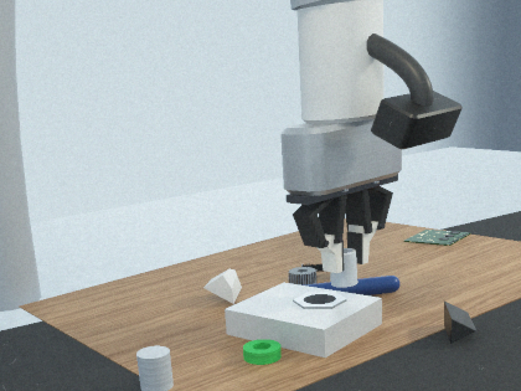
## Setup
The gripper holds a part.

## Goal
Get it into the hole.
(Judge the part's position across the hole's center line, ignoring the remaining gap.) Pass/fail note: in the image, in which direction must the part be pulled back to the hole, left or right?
Left
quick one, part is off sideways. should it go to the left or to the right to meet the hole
to the left
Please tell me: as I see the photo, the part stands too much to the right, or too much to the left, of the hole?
Too much to the right
